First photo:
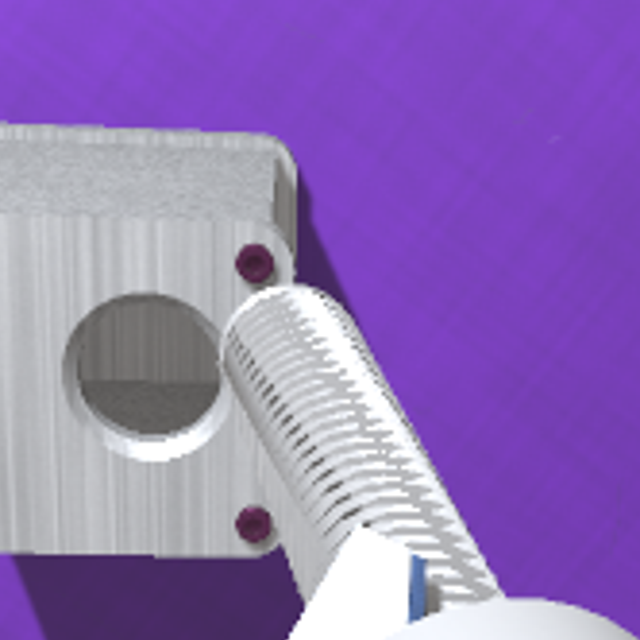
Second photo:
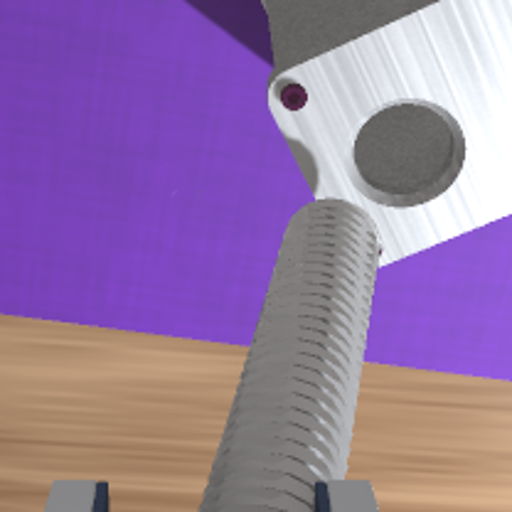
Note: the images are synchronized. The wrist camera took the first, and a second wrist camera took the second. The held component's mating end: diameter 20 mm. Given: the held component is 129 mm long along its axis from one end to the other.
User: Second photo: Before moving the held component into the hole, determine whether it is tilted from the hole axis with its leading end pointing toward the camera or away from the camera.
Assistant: Away

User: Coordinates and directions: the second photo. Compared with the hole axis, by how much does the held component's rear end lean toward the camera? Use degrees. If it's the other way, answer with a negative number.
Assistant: 4

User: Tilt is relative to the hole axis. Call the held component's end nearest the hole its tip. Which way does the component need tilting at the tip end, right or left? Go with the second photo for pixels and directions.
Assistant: Left

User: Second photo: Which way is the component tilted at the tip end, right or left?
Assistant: Right

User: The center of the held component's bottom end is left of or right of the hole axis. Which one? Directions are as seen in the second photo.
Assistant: Left

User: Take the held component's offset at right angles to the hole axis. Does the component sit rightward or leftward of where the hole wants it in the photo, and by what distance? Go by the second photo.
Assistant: Leftward, 18 mm

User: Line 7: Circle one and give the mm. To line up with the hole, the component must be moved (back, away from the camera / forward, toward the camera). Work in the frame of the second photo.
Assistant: Forward, toward the camera, 10 mm

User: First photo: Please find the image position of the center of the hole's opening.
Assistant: [148, 377]

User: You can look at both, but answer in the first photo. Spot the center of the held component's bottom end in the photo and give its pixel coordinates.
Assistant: [287, 349]

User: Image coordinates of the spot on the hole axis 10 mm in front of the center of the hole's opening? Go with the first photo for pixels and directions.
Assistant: [143, 397]

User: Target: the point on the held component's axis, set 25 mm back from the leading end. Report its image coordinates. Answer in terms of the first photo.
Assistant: [319, 419]

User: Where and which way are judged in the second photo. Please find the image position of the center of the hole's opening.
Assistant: [405, 154]

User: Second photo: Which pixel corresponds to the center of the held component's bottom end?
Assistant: [333, 239]

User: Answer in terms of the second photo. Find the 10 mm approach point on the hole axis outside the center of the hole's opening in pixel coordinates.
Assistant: [412, 176]

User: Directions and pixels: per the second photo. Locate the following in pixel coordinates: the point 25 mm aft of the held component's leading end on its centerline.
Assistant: [318, 302]

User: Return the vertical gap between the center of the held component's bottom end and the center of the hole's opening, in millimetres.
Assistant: 9

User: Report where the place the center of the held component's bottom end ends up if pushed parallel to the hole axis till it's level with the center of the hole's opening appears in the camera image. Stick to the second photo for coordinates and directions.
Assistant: [329, 219]

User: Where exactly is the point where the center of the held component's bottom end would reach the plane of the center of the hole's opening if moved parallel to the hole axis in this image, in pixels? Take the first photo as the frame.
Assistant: [288, 333]

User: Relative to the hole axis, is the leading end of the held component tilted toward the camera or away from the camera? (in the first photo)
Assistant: Toward

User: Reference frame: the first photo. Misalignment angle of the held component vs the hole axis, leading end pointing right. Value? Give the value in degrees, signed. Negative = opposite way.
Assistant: -11
